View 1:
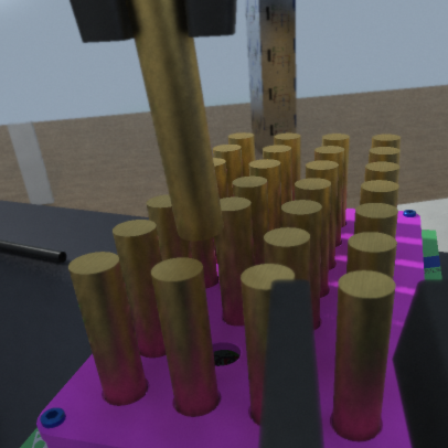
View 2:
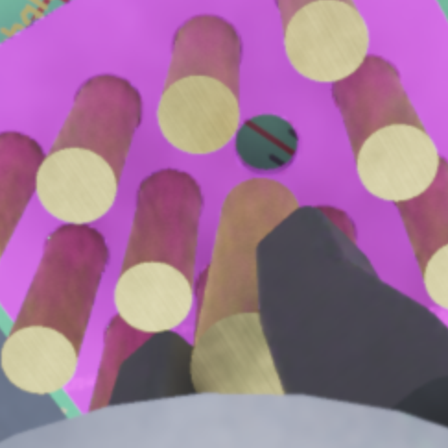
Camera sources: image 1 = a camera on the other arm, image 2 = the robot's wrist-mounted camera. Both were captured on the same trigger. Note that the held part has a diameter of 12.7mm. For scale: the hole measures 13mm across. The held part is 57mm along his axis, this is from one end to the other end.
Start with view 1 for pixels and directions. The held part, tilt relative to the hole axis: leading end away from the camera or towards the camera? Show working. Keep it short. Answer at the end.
If it were straight, the held part would be seen about 68° from end-on
It's seen about 62° from end-on
Its back end leans 68 - 62 = 6° towards the camera, so its leading end points away from the camera
So: Away
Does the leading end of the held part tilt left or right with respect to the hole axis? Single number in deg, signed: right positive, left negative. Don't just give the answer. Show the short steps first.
Leading end at (200, 229)
50 mm back along its center line: (161, 22)
If it were straight, that would be at (176, 19)
The difference has a component of 14.9 px left
At about 4.64 px/mm, that's 14.9 / 4.64 = 3.2 mm
Its back end leans asin(3.2 / 50) = 4° that way, so its leading end points right
So: 4
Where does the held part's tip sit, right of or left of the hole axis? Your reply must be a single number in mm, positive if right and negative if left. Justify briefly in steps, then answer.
Leading end at (200, 229), hole at (221, 352)
Gap along the axis ≈ 45.6 mm
Pushed straight in, it lands at (216, 360)
Its miss has a component of 5.6 px left
Scale that way ≈ 3.08 px/mm
Offset = 5.6 / 3.08 = 1.8 mm
So: -1.8
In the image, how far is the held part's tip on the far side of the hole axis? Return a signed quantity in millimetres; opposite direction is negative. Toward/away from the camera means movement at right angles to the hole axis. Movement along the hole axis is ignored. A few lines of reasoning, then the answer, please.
View 1: leading end at (200, 229), hole at (221, 352)
View 2: leading end at (260, 216), hole at (266, 145)
Let g be the gap along the axis, d the offset away from view 1's camera, and s the offset to the right in view 1
s ≈ -1.8 mm
In view 1 it looks 34.2 mm out along the axis: 0.8 g + 0.6 d = 34.2
In view 2 it looks -1.7 mm across the axis (right is positive): 0.75 d - 0.66 s = -1.7
Solving: g = 45.6 mm, d = -3.9 mm
So: -3.9
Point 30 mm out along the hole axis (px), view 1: (212, 272)
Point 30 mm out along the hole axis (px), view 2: (270, 201)
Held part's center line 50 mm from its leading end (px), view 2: (252, 342)
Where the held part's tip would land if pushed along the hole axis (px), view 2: (256, 127)
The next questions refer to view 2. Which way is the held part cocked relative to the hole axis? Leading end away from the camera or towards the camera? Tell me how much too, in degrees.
Away, 6°
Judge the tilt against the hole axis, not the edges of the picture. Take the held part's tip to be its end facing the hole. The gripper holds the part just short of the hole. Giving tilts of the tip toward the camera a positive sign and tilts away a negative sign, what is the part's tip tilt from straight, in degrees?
-6°
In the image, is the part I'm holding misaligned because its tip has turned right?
Yes
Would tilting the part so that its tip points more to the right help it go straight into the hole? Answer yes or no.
no
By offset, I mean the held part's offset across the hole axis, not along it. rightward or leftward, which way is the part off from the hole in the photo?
leftward
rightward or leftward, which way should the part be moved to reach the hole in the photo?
rightward
